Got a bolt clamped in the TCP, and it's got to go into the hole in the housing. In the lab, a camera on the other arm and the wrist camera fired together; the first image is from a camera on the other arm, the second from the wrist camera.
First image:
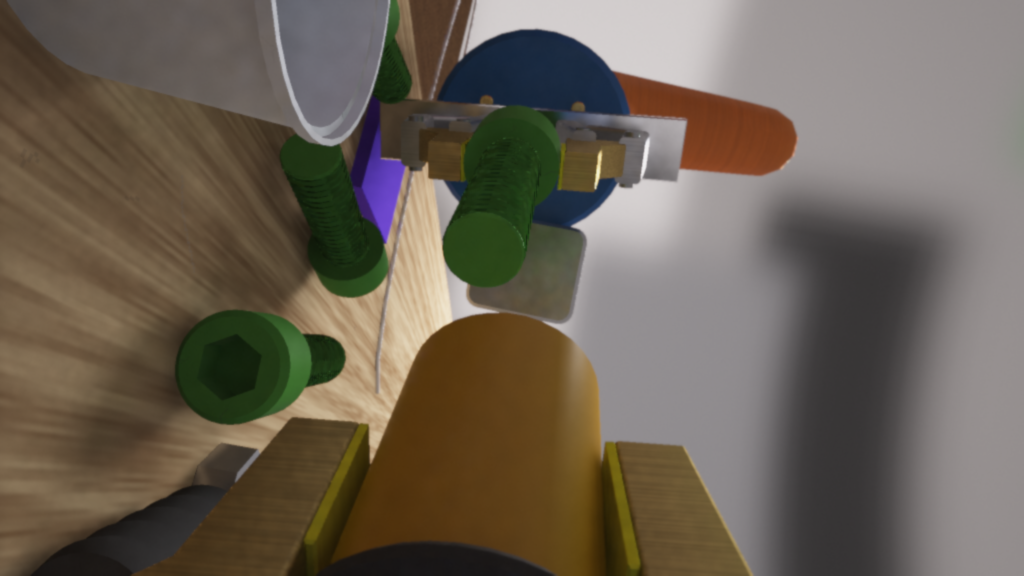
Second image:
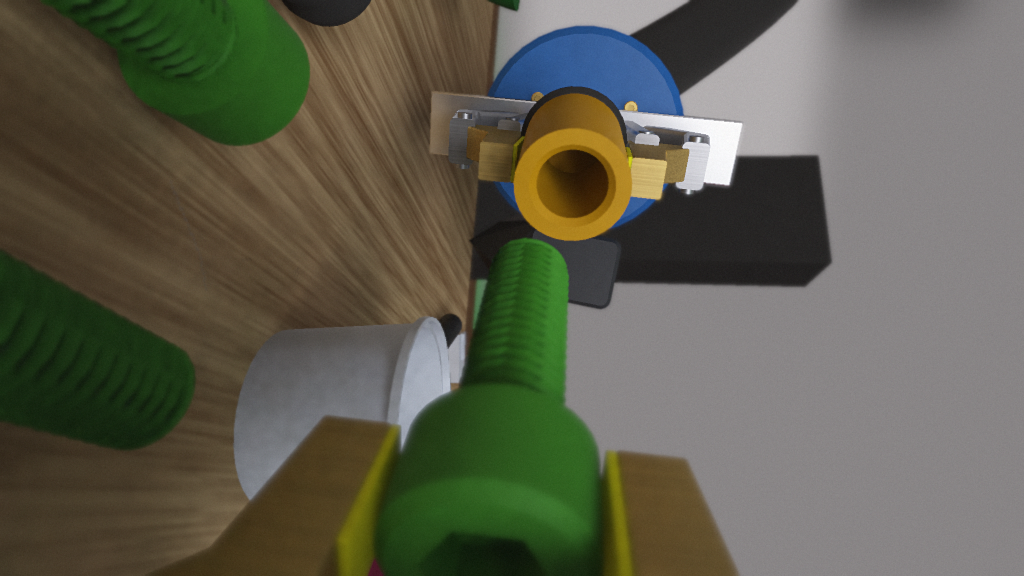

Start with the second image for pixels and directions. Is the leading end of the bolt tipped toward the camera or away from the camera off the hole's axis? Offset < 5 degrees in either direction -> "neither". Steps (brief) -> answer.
If it were straight, the bolt would be seen about 29° from end-on
It's seen about 29° from end-on
Its back end leans 29 - 29 = 0°
So: neither

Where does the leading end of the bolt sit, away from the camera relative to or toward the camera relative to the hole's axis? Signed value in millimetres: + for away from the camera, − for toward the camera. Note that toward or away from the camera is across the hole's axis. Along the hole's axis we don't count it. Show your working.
The second image: leading end at (529, 272), hole at (572, 187)
The first image: leading end at (482, 252), hole at (503, 392)
Let g be the gap along the axis, d the offset away from the second image's camera, and s the offset to the right in the second image
s ≈ -7.7 mm
In the second image it looks 16.8 mm out along the axis: 0.35 g + 0.94 d + 0.07 s = 16.8
In the first image it looks 24.3 mm out along the axis: 0.64 g + 0.76 d + 0.06 s = 24.3
Solving: g = 30.1 mm, d = 7.2 mm
So: 7.2
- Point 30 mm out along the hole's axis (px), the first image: (521, 291)
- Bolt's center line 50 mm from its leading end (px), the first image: (510, 167)
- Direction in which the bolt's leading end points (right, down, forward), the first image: [-0.10, 0.49, -0.87]
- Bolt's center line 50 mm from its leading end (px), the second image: (501, 458)
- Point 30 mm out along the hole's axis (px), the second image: (571, 242)
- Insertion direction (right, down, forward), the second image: [0.09, -0.50, 0.86]
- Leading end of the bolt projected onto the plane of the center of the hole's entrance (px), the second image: (537, 214)
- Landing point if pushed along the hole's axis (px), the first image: (452, 344)

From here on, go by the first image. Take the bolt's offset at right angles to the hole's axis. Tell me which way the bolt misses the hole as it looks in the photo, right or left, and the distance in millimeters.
Left, 8.7 millimeters
